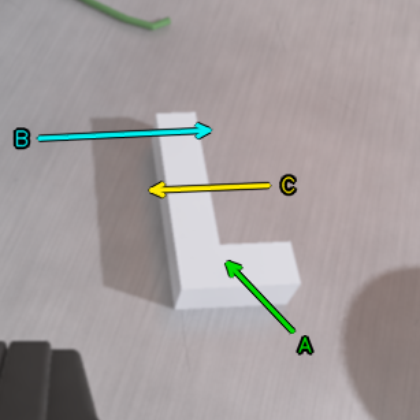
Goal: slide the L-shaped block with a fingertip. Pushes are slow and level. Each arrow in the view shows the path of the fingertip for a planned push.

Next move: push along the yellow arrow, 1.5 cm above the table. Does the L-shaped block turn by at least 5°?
Yes.
